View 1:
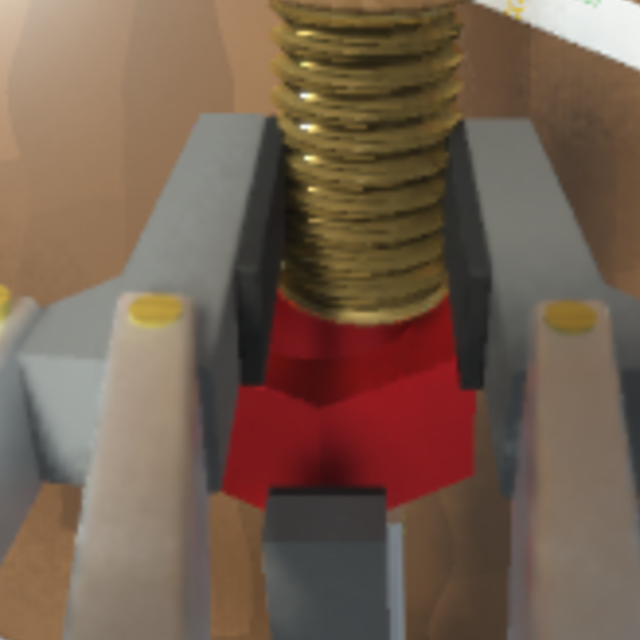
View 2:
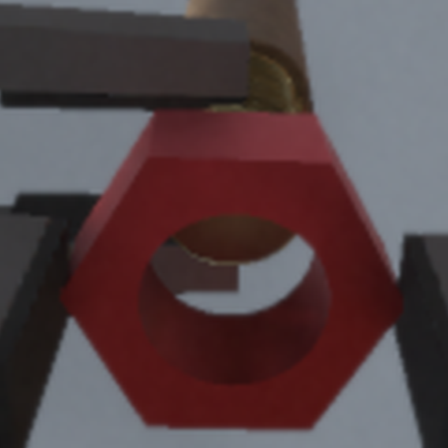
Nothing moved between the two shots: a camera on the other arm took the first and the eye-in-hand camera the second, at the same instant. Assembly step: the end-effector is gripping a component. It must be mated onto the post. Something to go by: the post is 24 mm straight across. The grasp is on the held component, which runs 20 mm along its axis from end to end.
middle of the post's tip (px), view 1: [362, 283]
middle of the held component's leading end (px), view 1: [324, 308]
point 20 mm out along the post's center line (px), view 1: [360, 409]
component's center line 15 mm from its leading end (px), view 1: [329, 398]
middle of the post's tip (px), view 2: [232, 197]
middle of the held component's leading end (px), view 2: [231, 239]
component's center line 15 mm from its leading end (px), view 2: [233, 284]
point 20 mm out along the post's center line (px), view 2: [229, 258]
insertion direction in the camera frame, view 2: [0.00, -0.35, 0.94]
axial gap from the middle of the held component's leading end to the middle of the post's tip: 3.8 mm
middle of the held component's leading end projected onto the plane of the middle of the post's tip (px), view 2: [231, 228]
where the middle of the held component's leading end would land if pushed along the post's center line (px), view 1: [324, 282]
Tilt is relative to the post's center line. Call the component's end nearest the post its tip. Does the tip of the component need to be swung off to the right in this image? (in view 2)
Yes.
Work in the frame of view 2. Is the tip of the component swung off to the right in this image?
No.
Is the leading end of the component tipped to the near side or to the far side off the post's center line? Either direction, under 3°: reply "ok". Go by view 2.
ok
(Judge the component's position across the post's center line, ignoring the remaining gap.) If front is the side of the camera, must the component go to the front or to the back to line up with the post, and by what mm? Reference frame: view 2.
To the front, 5.0 mm.
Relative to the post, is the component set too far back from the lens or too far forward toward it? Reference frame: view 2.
Too far back from the lens, 5.0 mm.
